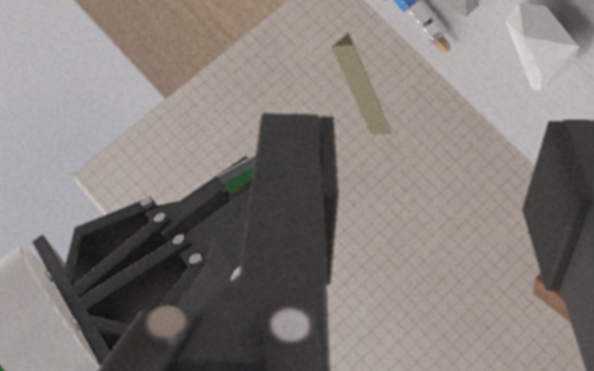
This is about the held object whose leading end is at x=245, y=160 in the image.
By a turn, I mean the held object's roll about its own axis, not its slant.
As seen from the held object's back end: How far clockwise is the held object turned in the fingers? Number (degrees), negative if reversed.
-15
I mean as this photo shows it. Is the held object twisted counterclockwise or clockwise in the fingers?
Clockwise
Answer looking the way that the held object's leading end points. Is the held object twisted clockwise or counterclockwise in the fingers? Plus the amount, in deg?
Counterclockwise, 15 degrees
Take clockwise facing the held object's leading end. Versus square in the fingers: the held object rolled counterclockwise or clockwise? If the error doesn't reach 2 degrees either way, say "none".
Clockwise
